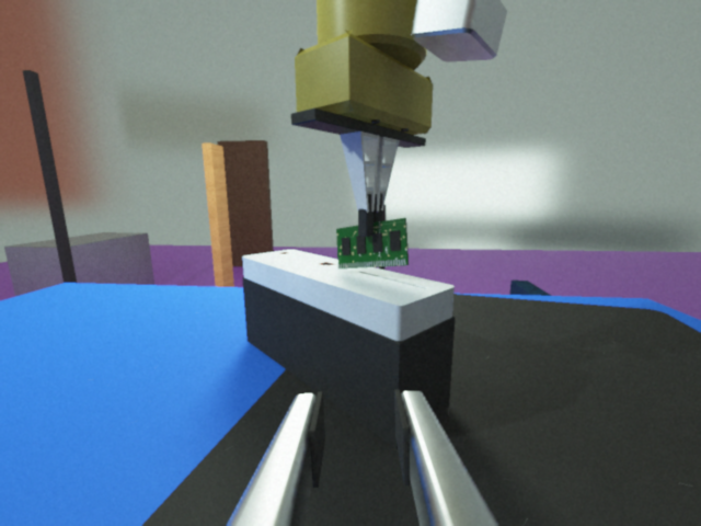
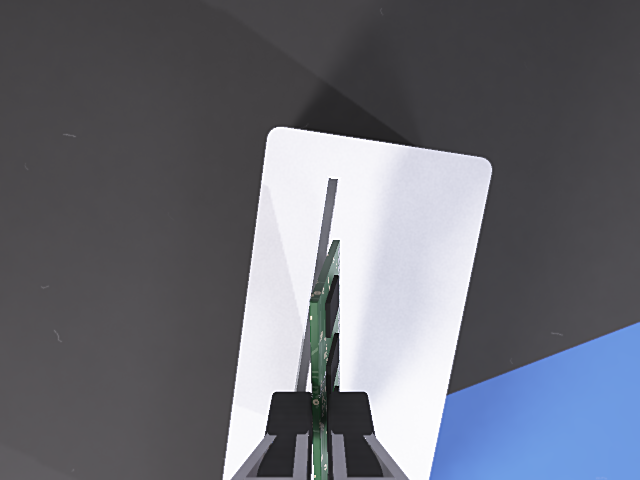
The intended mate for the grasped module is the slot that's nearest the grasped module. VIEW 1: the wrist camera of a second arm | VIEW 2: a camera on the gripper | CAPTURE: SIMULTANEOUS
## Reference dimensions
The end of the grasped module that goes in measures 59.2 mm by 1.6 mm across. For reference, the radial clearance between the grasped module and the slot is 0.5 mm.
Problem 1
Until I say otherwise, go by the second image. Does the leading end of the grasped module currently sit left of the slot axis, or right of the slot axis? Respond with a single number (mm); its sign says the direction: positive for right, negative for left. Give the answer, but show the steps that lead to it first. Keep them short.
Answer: Leading end at (336, 351), slot at (315, 295)
Gap along the axis ≈ 7.5 mm
Pushed straight in, it lands at (335, 340)
Its miss has a component of 18.3 px right
Scale that way ≈ 3.86 px/mm
Offset = 18.3 / 3.86 = 4.7 mm
Answer: 4.7

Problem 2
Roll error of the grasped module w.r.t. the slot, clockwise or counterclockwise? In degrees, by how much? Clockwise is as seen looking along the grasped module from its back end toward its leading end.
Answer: counterclockwise, 9°

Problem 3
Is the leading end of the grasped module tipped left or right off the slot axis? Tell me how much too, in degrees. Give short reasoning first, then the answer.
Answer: Leading end at (336, 351)
30 mm back along its center line: (317, 436)
If it were straight, that would be at (342, 412)
The difference has a component of 25.8 px left
At about 5.2 px/mm, that's 25.8 / 5.2 = 5.0 mm
Its back end leans asin(5.0 / 30) = 10° that way, so its leading end points right
Answer: right, 10°

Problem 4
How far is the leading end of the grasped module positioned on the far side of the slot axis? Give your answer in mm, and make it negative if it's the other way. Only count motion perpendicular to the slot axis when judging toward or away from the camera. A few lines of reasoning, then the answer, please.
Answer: The second image: leading end at (336, 351), slot at (315, 295)
The first image: leading end at (370, 267), slot at (389, 279)
Let g be the gap along the axis, d the offset away from the second image's camera, and s the offset to the right in the second image
s ≈ 4.7 mm
In the second image it looks 13.8 mm out along the axis: 0.28 g + 0.96 d - 0.06 s = 13.8
In the first image it looks 7.7 mm out along the axis: 0.97 g + 0.13 d - 0.22 s = 7.7
Solving: g = 7.3 mm, d = 12.5 mm
Answer: 12.5

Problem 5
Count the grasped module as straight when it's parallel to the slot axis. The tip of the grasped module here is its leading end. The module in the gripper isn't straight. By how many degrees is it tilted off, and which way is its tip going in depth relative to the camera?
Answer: 10°, tip toward the camera

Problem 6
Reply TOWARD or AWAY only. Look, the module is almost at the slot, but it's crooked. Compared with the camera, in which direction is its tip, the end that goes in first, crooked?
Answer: TOWARD
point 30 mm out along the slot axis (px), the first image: (390, 235)
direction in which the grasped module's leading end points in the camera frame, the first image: [0.05, 1.00, -0.03]
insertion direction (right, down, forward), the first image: [0.00, 0.98, 0.21]
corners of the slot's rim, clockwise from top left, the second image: (328, 178), (338, 179), (304, 403), (294, 401)
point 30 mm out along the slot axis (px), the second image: (314, 336)
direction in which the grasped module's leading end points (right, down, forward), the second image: [0.16, -0.35, 0.92]
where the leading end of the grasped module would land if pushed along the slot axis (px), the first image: (370, 277)

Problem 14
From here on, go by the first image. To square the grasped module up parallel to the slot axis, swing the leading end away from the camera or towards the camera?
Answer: away

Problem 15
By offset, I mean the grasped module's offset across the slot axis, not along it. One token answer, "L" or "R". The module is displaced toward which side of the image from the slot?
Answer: L
